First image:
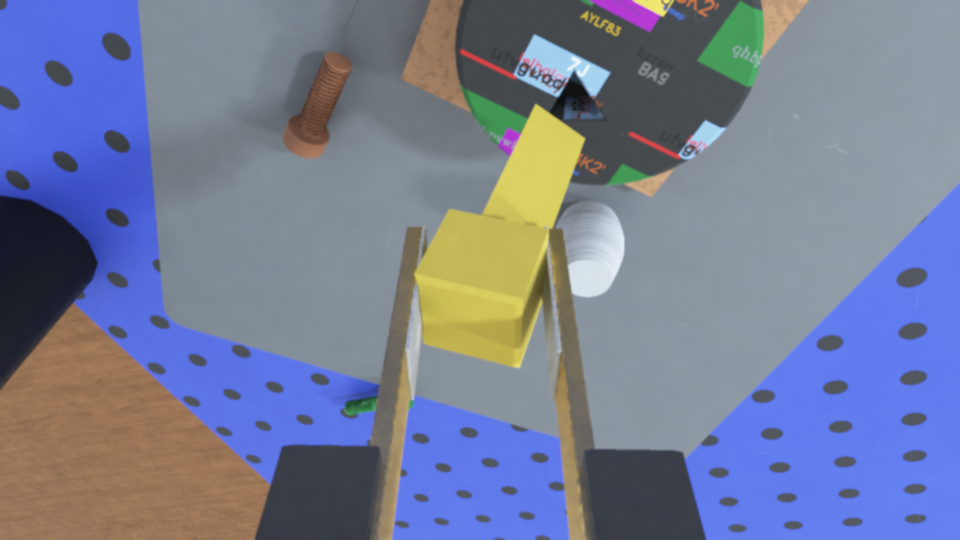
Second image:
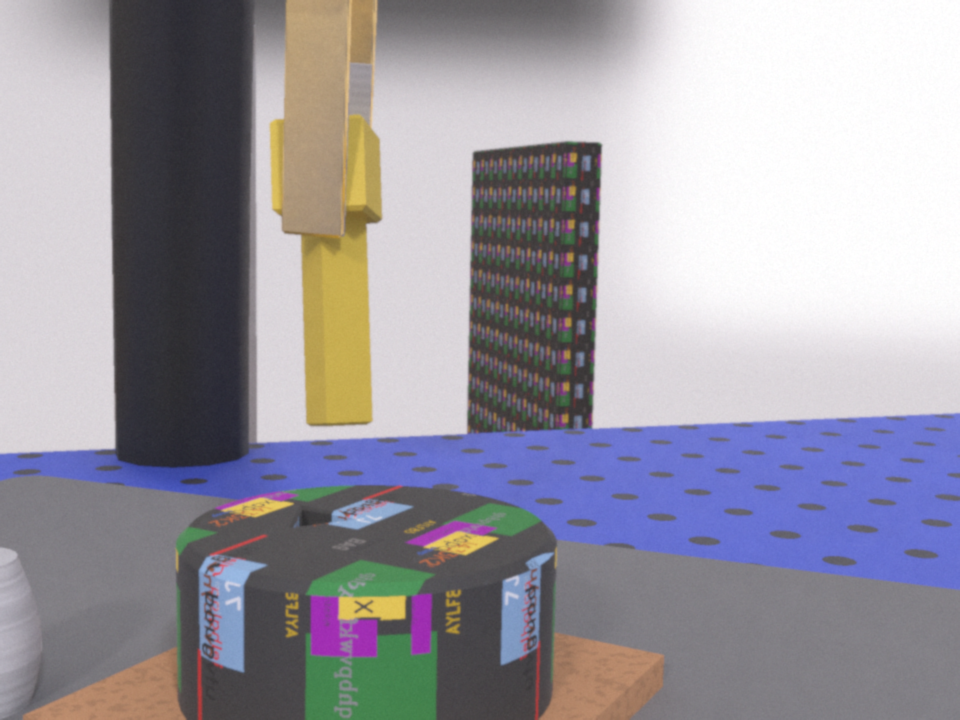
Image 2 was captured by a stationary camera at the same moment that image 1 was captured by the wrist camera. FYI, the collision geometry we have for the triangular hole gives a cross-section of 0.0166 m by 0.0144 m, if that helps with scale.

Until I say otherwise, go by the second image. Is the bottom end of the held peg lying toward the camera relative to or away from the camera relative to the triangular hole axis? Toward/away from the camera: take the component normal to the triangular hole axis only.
away
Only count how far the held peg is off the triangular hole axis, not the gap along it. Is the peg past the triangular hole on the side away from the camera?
Yes
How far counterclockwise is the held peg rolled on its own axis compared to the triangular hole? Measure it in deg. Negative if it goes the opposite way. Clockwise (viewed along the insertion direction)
+24
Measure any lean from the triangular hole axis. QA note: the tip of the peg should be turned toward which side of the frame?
Left
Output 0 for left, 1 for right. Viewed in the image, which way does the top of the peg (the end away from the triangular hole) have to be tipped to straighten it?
1
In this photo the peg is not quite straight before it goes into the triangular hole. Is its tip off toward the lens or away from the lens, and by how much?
Toward the lens, 10°
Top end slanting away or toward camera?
away
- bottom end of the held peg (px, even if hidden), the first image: [551, 131]
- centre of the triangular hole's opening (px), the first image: [574, 104]
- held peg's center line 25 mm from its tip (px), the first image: [525, 191]
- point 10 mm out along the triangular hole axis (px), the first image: [572, 122]
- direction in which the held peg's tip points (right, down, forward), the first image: [0.31, -0.69, 0.65]
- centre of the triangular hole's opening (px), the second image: [319, 516]
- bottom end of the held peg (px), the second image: [335, 425]
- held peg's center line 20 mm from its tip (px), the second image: [332, 334]
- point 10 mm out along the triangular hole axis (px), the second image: [319, 471]
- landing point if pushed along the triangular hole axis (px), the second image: [334, 511]
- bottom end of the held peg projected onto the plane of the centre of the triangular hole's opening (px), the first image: [556, 95]
